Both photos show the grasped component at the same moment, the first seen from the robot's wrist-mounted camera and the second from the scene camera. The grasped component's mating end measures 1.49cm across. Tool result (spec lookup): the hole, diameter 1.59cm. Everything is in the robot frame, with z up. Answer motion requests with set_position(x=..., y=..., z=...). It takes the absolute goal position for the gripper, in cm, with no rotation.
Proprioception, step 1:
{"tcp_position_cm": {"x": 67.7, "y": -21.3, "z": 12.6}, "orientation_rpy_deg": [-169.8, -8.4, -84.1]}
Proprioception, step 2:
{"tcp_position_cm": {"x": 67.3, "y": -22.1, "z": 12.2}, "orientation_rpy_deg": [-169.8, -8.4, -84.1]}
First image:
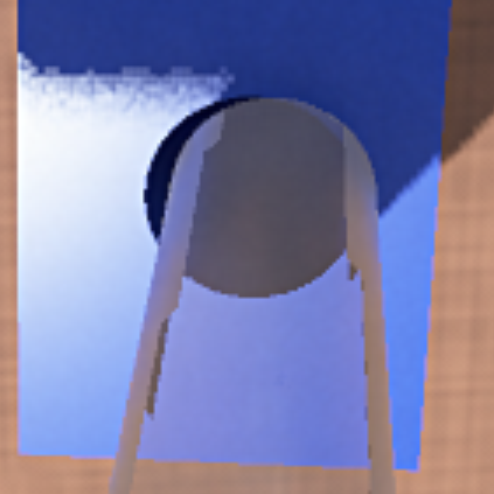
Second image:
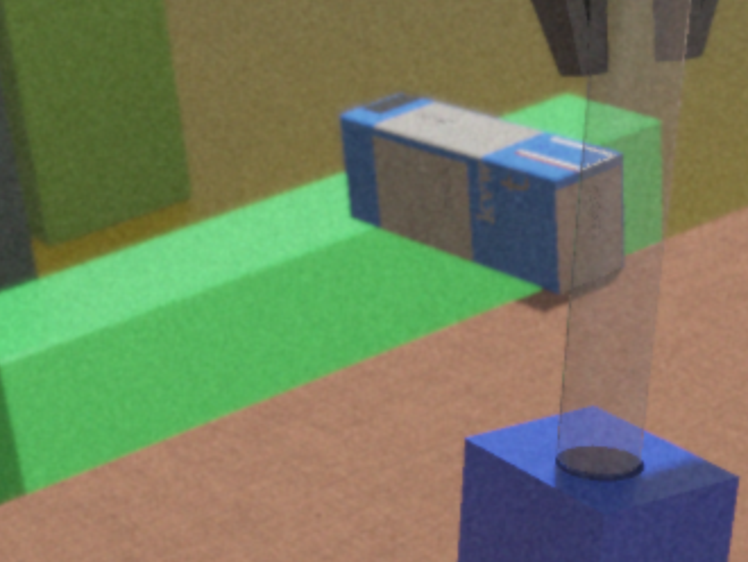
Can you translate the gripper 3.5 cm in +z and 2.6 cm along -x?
set_position(x=64.7, y=-22.1, z=15.7)

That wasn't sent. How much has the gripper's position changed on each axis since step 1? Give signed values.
{"x": -0.4, "y": -0.8, "z": -0.4}

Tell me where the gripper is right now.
{"x": 67.3, "y": -22.1, "z": 12.2}
